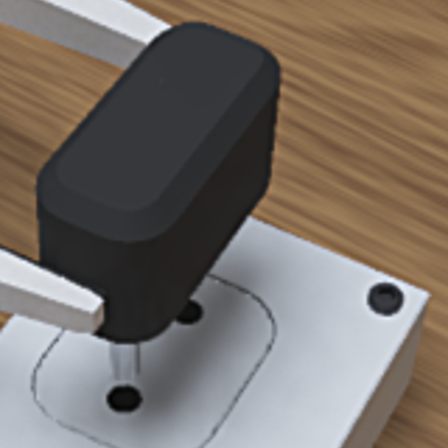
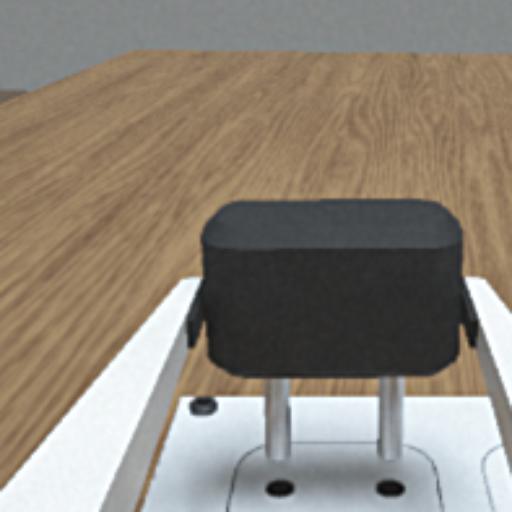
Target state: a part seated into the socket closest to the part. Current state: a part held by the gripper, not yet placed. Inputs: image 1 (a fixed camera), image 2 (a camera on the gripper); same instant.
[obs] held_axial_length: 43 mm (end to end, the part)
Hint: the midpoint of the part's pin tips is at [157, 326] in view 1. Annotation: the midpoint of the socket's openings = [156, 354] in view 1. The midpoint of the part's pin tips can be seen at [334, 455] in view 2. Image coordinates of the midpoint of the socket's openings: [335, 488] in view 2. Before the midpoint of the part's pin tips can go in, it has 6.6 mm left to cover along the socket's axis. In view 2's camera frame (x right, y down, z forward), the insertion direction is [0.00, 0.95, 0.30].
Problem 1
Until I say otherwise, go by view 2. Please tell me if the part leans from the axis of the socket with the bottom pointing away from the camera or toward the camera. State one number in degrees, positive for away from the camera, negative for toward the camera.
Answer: 0
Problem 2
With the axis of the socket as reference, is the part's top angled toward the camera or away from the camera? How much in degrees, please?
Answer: 0°
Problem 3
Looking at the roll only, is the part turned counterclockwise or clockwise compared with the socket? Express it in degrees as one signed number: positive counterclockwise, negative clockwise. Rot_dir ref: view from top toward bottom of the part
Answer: 0
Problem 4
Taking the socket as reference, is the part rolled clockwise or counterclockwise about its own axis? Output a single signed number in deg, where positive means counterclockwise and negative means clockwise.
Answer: 0
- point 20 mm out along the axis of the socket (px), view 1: [158, 267]
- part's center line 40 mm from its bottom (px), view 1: [163, 130]
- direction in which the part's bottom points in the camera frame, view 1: [-0.08, 0.62, 0.78]
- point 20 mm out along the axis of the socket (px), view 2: [334, 384]
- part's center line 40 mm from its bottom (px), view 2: [332, 232]
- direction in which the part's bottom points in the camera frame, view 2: [0.00, 0.95, 0.30]
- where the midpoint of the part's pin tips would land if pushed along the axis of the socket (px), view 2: [334, 488]
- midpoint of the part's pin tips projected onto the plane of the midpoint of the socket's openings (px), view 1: [156, 353]
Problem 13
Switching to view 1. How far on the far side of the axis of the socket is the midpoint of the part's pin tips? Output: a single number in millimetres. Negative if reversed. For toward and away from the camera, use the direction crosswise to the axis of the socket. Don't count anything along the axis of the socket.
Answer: 0.1
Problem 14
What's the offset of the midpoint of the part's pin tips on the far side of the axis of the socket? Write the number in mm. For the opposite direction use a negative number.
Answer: 0.1
